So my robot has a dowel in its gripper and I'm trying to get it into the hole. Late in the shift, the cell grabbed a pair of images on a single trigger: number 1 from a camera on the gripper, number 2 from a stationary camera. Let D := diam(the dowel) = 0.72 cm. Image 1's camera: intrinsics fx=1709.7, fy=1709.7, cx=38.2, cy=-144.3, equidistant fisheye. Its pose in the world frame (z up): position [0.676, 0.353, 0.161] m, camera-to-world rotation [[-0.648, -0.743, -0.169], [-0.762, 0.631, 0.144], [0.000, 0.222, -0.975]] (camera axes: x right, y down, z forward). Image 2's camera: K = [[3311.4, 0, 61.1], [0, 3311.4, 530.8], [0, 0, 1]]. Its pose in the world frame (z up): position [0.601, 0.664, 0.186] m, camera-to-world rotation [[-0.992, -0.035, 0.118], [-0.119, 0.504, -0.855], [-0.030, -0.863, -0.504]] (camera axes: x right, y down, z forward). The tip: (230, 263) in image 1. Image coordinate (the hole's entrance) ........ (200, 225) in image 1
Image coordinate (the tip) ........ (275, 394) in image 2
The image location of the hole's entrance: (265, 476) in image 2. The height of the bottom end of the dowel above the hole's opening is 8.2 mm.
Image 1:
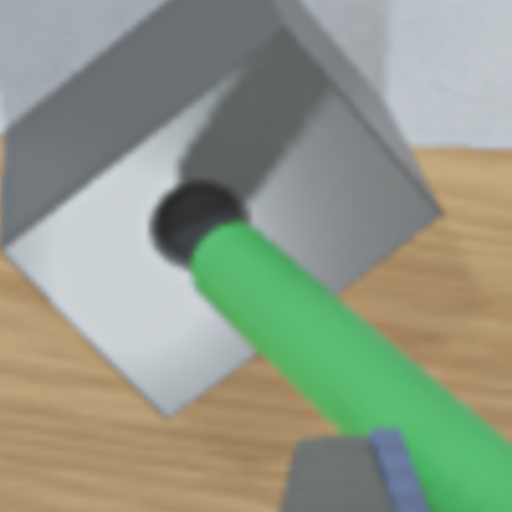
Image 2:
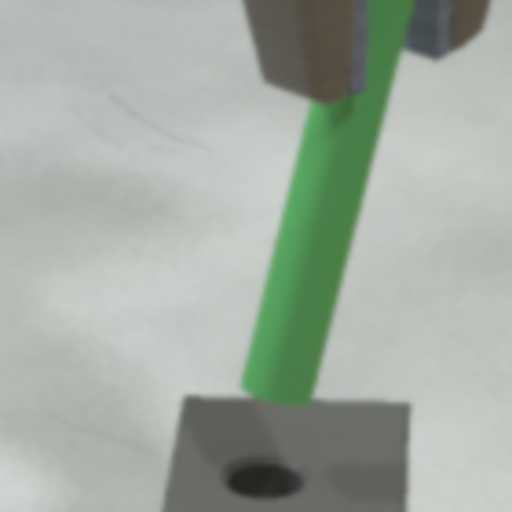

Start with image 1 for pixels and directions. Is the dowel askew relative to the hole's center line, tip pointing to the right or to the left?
left
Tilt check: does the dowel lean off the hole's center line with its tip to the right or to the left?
left
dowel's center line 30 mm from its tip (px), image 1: (426, 440)
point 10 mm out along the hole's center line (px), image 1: (210, 278)
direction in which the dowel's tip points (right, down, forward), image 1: [-0.35, -0.20, 0.92]
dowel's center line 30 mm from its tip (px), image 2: (351, 92)
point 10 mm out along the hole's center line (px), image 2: (265, 385)
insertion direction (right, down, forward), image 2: [0.03, 0.86, 0.50]
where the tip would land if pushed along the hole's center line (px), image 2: (274, 468)
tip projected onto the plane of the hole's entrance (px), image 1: (220, 221)
